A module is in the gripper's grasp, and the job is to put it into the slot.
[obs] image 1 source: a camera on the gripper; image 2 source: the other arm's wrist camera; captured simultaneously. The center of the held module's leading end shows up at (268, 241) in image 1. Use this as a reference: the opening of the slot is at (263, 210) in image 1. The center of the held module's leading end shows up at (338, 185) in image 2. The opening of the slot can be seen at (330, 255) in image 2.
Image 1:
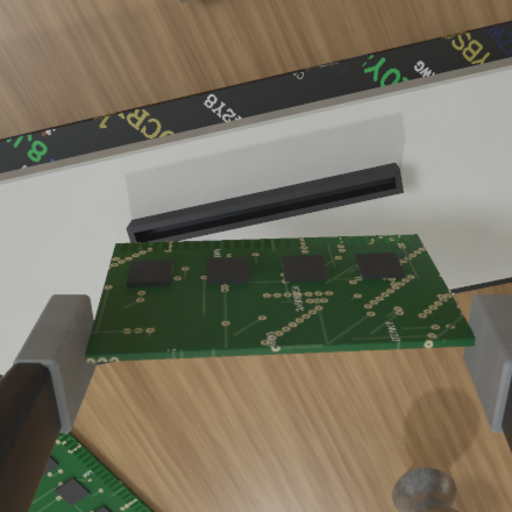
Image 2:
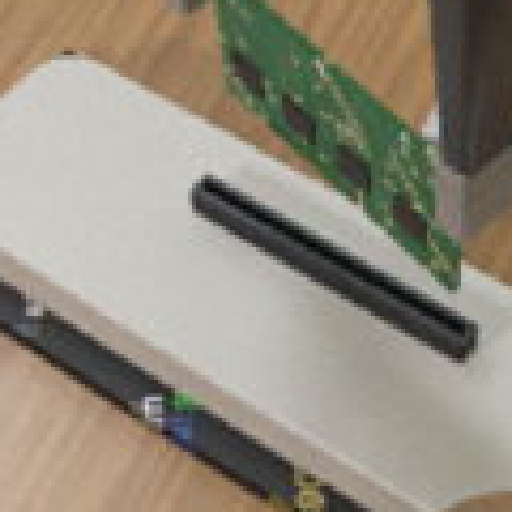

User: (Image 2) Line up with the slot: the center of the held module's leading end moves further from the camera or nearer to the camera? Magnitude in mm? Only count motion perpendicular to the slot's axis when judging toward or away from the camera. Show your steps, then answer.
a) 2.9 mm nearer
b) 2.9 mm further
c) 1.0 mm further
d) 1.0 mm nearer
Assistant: Image 2: leading end at (338, 185), slot at (330, 255)
Image 1: leading end at (268, 241), slot at (263, 210)
Let g be the gap along the axis, d the offset away from image 2's camera, and s the offset to the right in image 2
s ≈ 1.3 mm
In image 2 it looks 12.8 mm out along the axis: 0.6 g + 0.8 d = 12.8
In image 1 it looks 6.0 mm out along the axis: 0.28 g - 0.6 d - 0.75 s = 6.0
Solving: g = 22.7 mm, d = -1.0 mm
Answer: c

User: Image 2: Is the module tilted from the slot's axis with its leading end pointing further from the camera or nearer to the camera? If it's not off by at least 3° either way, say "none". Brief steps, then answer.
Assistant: Leading end at (338, 185)
30 mm back along its center line: (334, 94)
If it were straight, that would be at (340, 74)
The difference has a component of 18.9 px nearer to the camera
At about 4.39 px/mm, that's 18.9 / 4.39 = 4.3 mm
Its back end leans asin(4.3 / 30) = 8° that way, so its leading end points further from the camera
Answer: further

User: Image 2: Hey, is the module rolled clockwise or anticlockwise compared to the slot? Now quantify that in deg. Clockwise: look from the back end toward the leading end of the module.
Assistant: clockwise, 12°

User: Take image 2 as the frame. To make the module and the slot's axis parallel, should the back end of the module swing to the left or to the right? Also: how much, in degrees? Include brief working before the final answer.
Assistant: Leading end at (338, 185)
30 mm back along its center line: (334, 94)
If it were straight, that would be at (340, 74)
The difference has a component of 6.4 px to the left
At about 5.94 px/mm, that's 6.4 / 5.94 = 1.1 mm
Its back end leans asin(1.1 / 30) = 2° that way, so its leading end points to the right
Answer: right, 2°
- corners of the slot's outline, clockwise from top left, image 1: (133, 233), (394, 176), (396, 188), (137, 243)
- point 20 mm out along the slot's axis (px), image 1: (261, 238)
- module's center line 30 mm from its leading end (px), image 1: (280, 321)
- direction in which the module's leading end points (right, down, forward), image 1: [-0.08, -0.52, 0.85]
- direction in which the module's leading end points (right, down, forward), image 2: [0.07, 0.52, 0.85]
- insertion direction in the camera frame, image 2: [0.03, 0.64, 0.77]
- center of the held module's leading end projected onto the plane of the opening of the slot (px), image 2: (337, 259)
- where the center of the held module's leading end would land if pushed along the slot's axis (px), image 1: (270, 209)
